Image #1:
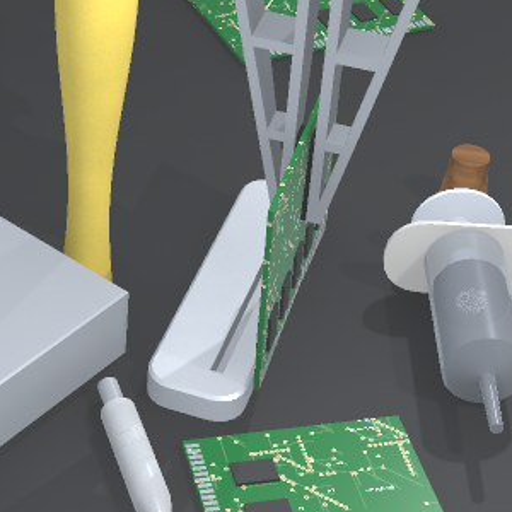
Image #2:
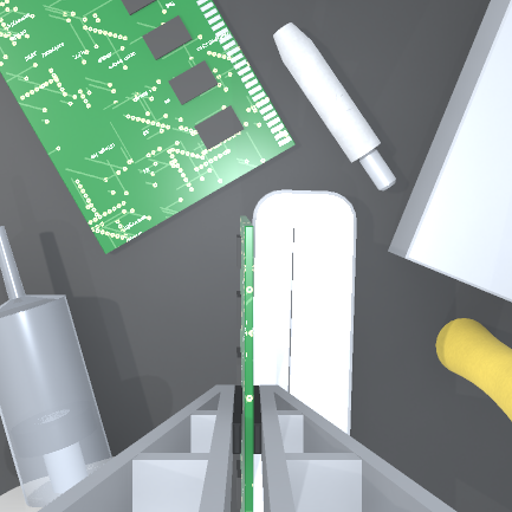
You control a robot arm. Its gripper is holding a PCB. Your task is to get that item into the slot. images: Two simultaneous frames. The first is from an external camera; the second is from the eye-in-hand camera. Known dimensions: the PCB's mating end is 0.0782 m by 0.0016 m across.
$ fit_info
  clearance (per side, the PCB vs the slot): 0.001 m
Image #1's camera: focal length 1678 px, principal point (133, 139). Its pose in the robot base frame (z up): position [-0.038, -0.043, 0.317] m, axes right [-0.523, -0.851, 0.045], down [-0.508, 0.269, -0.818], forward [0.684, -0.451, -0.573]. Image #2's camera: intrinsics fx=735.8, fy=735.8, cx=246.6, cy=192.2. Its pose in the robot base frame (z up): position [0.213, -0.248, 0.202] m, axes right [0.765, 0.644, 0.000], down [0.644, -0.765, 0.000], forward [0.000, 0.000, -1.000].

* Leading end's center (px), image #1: (291, 300)
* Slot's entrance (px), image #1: (259, 283)
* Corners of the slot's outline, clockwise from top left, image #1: (290, 204), (302, 207), (223, 373), (210, 370)
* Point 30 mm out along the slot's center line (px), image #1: (268, 199)
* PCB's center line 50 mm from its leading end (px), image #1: (305, 156)
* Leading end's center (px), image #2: (242, 365)
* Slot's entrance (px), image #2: (282, 380)
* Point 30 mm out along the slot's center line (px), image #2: (289, 415)
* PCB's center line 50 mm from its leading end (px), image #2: (247, 425)
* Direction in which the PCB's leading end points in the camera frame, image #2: [-0.02, 0.00, 1.00]
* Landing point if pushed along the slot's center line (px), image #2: (242, 364)
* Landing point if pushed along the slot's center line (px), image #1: (291, 300)

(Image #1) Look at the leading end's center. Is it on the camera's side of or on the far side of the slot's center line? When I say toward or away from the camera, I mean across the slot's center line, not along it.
Camera's side

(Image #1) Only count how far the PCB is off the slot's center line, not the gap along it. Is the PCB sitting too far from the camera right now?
No

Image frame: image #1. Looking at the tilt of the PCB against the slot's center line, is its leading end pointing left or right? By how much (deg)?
Right, 1 degree

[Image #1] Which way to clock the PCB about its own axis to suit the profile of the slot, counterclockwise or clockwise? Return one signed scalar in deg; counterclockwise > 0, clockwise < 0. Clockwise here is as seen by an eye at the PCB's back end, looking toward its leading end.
-2
